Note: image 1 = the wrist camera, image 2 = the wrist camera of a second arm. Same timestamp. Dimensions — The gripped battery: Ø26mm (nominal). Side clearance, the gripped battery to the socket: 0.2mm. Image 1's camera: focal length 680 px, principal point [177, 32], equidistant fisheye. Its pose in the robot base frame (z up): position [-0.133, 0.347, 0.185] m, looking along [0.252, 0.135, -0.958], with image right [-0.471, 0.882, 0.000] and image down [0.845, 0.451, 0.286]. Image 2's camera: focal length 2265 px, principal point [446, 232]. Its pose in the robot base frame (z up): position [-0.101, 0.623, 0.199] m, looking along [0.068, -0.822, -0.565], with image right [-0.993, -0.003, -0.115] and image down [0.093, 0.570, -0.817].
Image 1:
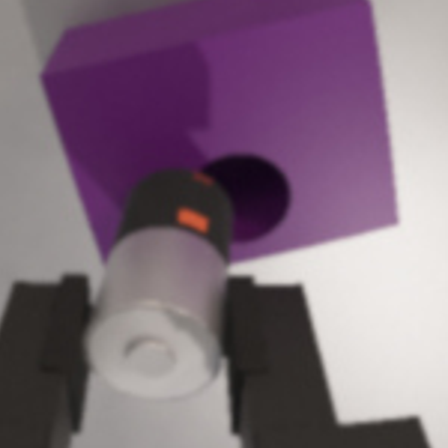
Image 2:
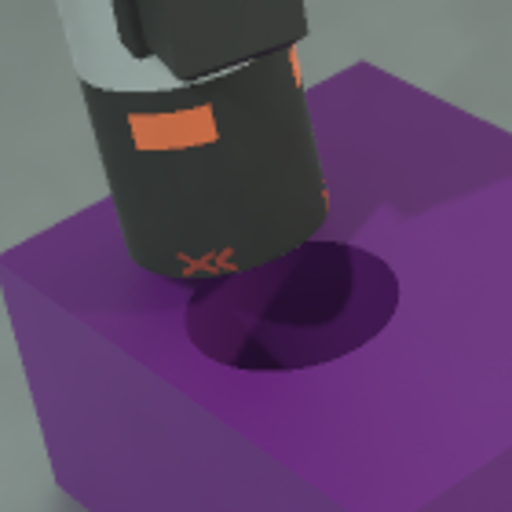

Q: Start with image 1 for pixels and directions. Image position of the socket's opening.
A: [238, 200]
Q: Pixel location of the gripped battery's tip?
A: [178, 213]
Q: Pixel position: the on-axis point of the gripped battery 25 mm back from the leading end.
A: [167, 275]
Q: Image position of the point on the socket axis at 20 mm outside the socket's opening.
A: [245, 245]
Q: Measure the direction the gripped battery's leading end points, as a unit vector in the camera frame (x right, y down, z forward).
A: [0.10, -0.30, 0.95]
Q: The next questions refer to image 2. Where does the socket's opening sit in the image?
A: [291, 303]
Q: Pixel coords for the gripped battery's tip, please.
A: [228, 224]
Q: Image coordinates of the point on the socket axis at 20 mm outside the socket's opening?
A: [265, 166]
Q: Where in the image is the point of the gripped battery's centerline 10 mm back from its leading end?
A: [210, 155]
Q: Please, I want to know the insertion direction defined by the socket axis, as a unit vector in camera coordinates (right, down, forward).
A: [0.12, 0.82, 0.57]
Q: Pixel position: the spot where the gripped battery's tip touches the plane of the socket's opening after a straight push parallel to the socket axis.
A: [233, 250]
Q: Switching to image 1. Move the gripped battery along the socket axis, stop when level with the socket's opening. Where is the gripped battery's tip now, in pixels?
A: [178, 205]
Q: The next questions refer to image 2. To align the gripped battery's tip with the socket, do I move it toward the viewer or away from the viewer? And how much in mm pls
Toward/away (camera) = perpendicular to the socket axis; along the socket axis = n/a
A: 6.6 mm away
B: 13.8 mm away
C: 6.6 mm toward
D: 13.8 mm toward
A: D
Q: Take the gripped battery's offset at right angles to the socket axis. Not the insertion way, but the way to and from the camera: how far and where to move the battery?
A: 13.8 mm closer to the camera
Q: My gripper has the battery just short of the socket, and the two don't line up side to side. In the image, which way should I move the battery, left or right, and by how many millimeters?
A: Right, 5.7 mm
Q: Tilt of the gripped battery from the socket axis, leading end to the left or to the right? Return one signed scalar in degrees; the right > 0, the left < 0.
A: +2
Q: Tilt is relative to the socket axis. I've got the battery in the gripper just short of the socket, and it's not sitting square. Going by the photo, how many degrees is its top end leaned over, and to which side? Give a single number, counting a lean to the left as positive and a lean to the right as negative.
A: 2°
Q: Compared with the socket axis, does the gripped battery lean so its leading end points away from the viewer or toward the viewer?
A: toward
